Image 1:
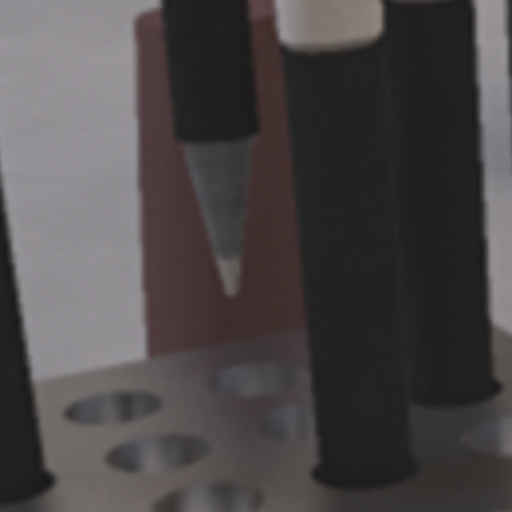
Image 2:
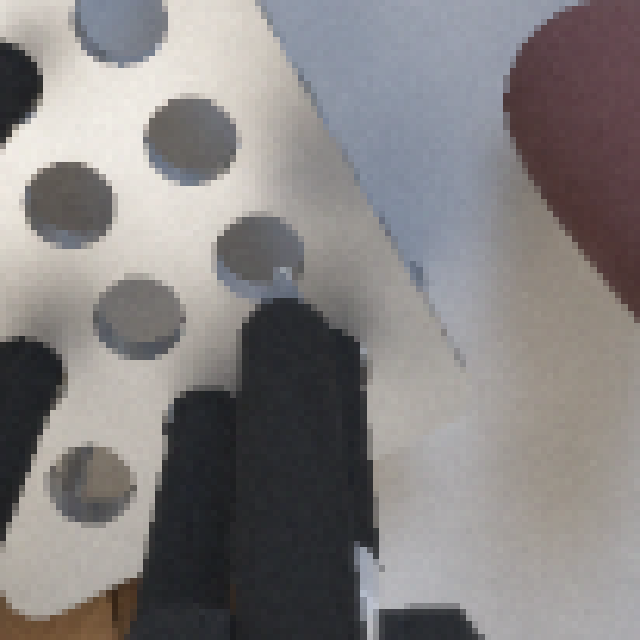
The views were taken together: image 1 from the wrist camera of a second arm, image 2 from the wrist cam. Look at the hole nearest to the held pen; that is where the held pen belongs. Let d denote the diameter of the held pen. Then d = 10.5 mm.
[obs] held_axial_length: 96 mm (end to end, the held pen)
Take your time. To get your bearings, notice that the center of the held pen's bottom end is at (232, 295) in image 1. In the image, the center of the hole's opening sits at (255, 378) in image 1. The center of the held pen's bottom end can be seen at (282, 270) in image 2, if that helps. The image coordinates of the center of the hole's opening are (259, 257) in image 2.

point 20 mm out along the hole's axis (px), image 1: (239, 222)
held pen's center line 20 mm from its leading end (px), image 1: (217, 134)
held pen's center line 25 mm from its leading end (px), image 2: (286, 362)
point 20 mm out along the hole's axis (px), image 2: (254, 322)
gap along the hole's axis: 10 mm
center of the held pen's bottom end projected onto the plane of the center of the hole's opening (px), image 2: (283, 240)
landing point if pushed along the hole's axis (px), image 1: (240, 371)

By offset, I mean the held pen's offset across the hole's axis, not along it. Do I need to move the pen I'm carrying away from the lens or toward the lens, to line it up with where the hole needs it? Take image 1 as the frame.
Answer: I need to move it toward the lens.

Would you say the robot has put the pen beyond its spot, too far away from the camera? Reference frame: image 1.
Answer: Yes

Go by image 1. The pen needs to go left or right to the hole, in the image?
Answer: Right

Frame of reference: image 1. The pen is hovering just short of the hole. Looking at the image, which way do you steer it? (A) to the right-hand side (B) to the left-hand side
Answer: A

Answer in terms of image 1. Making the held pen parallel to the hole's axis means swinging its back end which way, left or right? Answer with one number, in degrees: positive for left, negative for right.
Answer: 1

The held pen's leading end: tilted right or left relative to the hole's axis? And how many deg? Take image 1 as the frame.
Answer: left, 1°
